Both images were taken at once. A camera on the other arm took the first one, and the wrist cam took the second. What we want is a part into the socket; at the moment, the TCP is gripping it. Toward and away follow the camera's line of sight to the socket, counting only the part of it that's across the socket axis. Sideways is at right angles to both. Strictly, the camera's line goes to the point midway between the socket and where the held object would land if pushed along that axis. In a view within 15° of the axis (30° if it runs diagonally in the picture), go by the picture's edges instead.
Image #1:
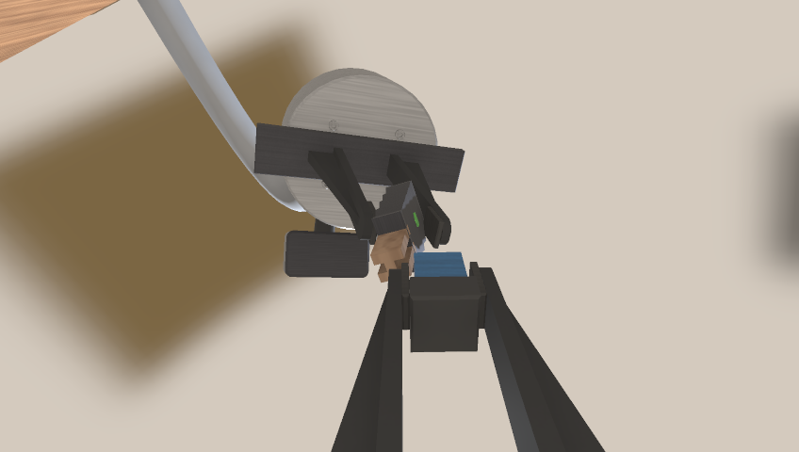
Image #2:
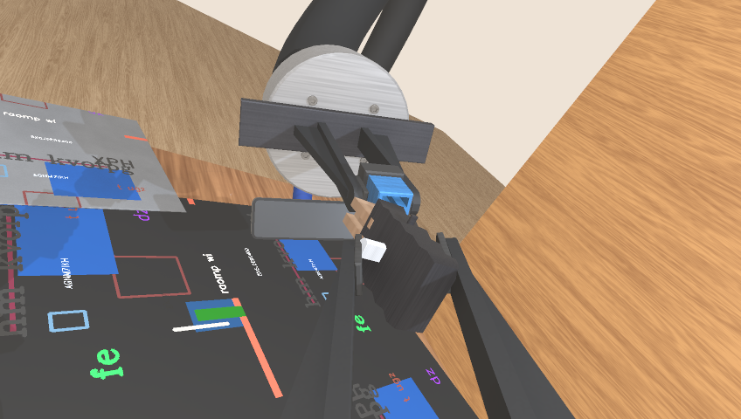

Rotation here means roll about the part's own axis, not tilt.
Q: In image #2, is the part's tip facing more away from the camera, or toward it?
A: away
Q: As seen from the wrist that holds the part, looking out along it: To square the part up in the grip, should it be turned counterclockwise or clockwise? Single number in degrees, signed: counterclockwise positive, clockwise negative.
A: +29.4
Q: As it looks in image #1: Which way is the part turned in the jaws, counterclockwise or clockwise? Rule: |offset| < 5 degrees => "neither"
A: counterclockwise
